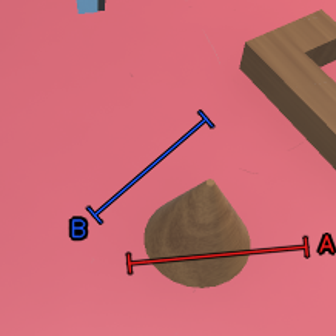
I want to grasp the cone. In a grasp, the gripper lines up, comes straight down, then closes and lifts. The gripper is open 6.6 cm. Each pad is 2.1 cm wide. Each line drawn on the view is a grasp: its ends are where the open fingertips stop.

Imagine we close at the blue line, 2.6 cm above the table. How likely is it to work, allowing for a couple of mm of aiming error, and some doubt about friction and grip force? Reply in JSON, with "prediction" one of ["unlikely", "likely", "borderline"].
{"prediction": "unlikely"}
